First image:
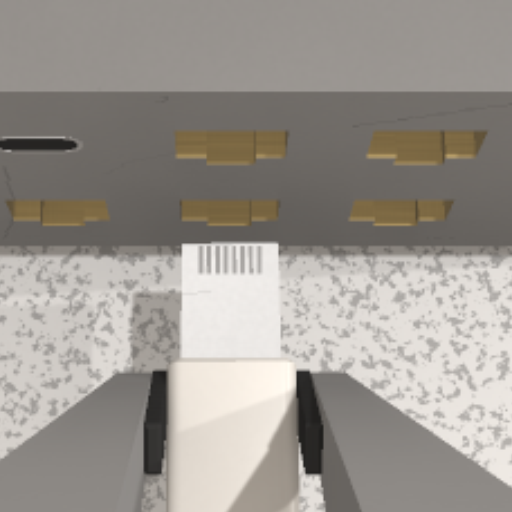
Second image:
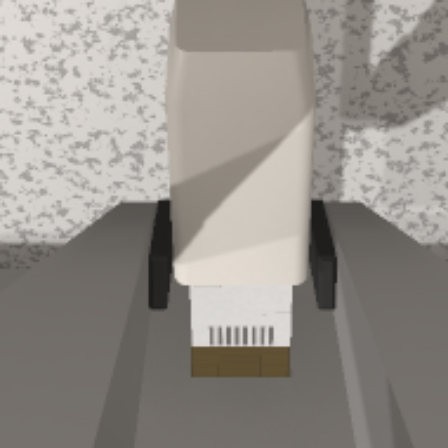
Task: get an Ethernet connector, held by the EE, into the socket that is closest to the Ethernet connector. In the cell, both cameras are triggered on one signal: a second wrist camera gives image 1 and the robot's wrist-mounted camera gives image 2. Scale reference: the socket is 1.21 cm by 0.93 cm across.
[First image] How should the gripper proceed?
It's lined up and straight, so push it straight in.
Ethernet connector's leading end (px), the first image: [229, 251]
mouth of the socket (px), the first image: [229, 210]
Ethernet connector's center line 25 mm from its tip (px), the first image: [232, 455]
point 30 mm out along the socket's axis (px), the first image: [230, 452]
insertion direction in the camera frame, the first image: [0.00, -0.94, 0.34]
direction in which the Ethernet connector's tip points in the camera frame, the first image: [-0.01, -0.94, 0.34]
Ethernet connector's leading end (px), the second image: [241, 325]
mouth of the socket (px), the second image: [240, 353]
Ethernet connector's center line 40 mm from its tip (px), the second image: [240, 74]
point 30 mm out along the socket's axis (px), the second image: [242, 181]
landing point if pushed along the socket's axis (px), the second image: [240, 353]
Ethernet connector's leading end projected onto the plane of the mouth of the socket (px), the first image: [229, 210]
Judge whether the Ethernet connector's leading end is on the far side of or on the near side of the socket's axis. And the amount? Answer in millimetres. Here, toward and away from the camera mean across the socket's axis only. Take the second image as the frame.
0 mm
